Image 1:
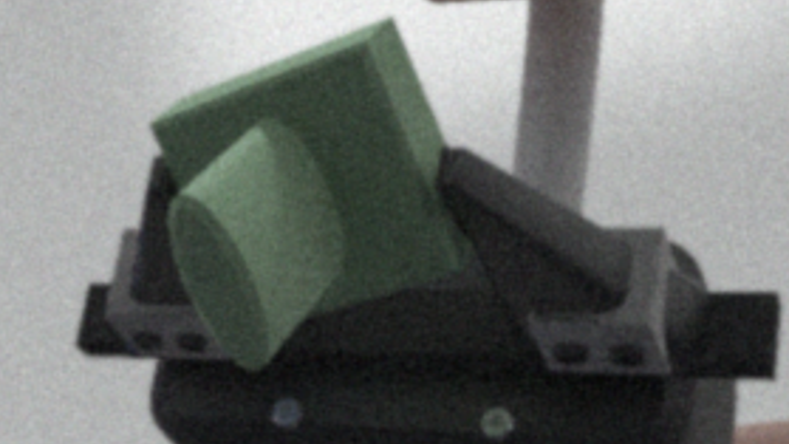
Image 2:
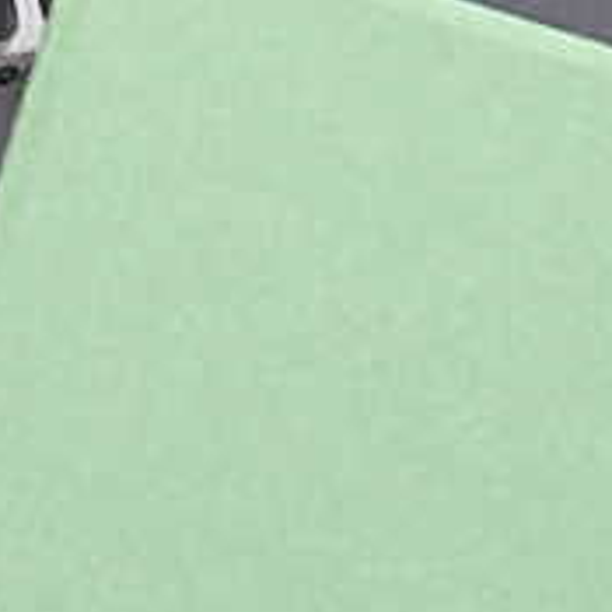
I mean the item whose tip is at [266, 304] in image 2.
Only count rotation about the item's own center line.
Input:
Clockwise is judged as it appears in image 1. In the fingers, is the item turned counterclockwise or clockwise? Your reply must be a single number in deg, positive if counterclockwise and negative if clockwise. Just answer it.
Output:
+17.3

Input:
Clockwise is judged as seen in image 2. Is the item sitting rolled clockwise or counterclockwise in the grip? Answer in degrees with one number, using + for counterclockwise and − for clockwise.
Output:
-17.3

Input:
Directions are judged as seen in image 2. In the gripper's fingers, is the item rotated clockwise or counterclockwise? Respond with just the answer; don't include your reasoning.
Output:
clockwise

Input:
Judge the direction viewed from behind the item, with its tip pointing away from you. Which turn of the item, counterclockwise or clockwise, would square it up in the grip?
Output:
counterclockwise
